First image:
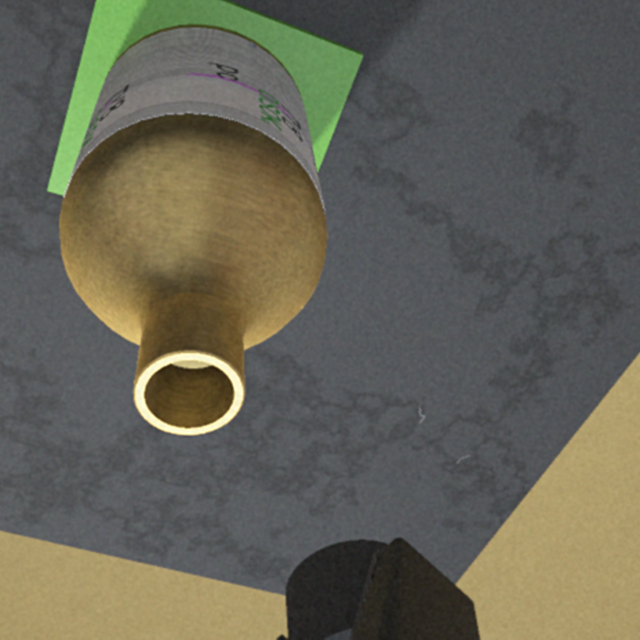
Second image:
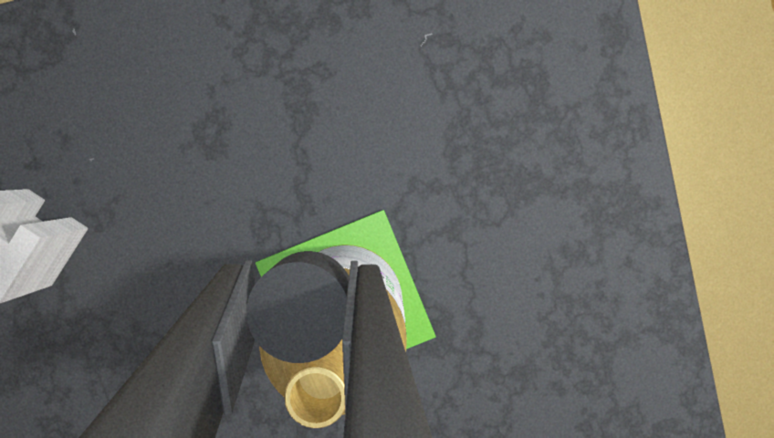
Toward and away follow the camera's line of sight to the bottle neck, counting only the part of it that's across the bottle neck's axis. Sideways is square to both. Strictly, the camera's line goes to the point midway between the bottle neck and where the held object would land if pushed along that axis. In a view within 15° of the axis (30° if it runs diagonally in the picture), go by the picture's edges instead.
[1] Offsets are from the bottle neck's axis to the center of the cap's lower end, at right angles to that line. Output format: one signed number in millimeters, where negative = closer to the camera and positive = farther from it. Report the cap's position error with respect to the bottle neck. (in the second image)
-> -33.2
